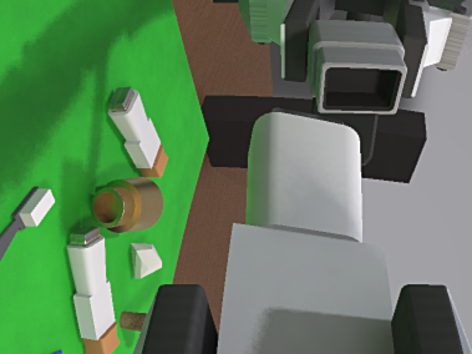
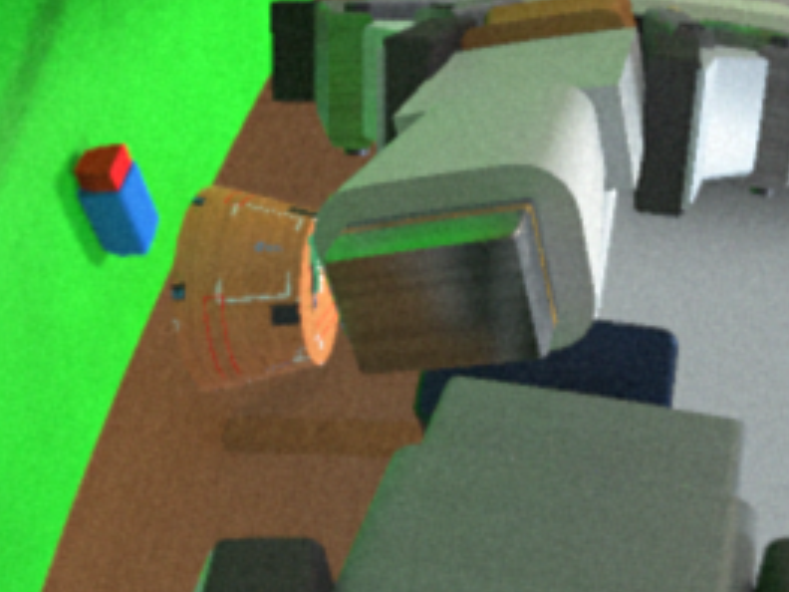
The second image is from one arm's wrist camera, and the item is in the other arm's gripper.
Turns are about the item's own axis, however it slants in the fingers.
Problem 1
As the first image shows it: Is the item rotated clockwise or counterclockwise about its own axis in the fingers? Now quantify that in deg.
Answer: 13° clockwise
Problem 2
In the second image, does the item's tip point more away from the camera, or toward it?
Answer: toward
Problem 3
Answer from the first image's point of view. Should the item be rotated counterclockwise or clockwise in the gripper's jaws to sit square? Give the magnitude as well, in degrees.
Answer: 13° counterclockwise
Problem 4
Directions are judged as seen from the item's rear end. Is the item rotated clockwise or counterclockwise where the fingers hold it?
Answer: clockwise
